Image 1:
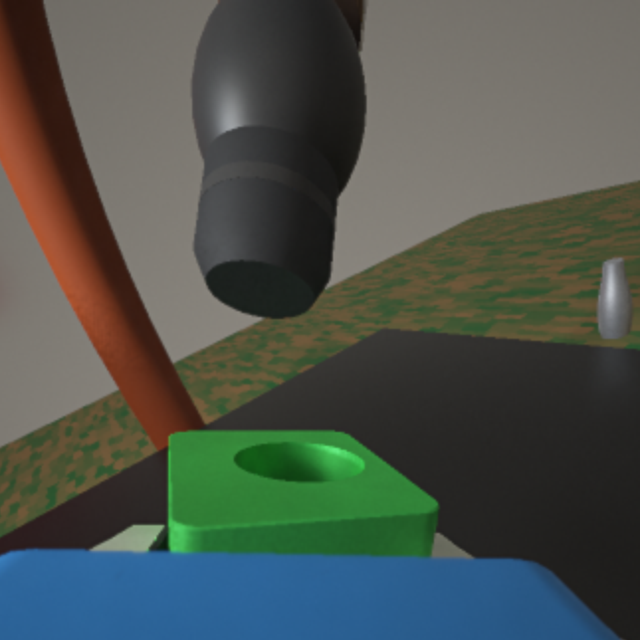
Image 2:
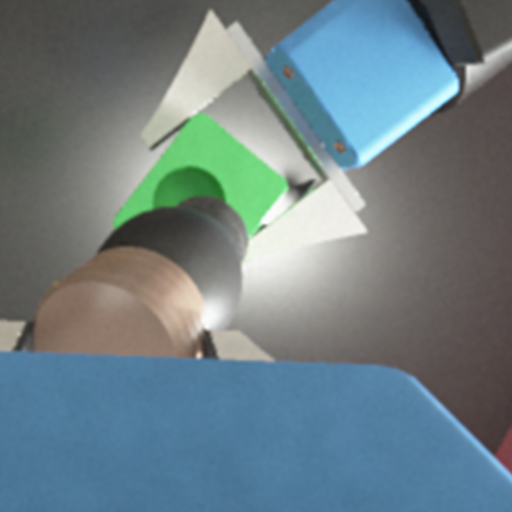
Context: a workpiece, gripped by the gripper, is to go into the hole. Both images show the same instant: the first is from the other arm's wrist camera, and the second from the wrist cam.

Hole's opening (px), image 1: [300, 459]
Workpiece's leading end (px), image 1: [261, 292]
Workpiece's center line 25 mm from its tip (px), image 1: [273, 181]
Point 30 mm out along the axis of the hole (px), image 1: [308, 314]
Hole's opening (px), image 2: [189, 203]
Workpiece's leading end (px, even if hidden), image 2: [209, 233]
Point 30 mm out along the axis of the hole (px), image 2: [200, 201]
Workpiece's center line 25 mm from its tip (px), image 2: [187, 259]
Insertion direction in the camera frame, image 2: [-0.10, -0.09, 0.99]
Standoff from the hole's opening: 33 mm
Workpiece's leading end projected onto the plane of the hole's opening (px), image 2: [195, 230]
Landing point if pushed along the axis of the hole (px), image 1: [257, 451]
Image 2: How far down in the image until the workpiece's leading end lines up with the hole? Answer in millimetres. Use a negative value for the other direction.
-10
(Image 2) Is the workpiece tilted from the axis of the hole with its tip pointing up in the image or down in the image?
Up
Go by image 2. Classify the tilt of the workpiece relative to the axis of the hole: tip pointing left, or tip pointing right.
Right
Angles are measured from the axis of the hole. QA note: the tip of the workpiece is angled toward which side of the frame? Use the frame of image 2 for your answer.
Right
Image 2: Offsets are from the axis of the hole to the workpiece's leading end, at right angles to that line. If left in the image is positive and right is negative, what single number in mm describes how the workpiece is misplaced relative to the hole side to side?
-2 mm
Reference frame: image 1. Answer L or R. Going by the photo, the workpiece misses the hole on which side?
L
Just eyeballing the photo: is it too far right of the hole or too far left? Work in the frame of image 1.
It's too far left.
